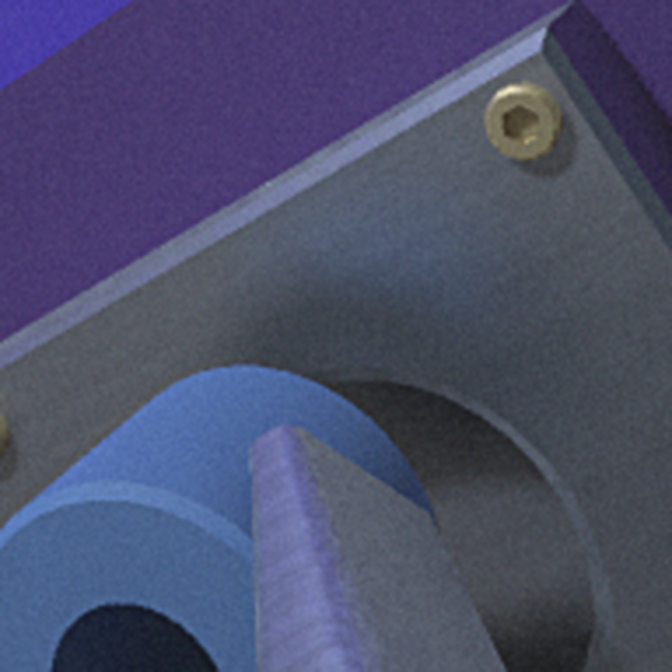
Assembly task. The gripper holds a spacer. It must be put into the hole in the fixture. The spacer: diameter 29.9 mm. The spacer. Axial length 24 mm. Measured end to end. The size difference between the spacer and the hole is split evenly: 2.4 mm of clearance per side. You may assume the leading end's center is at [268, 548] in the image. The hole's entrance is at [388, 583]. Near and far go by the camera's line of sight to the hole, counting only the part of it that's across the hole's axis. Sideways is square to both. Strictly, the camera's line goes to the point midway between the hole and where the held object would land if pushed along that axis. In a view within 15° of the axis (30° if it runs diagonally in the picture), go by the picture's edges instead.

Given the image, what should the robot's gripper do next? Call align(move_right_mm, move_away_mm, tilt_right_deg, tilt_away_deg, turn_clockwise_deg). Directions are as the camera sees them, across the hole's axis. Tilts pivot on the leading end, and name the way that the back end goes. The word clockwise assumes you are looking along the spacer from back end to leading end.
align(9.6, 3.9, 2, 1, 0)
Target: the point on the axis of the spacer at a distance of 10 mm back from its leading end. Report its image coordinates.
[220, 607]
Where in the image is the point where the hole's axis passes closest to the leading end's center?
[343, 661]
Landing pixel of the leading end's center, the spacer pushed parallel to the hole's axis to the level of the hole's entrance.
[318, 479]
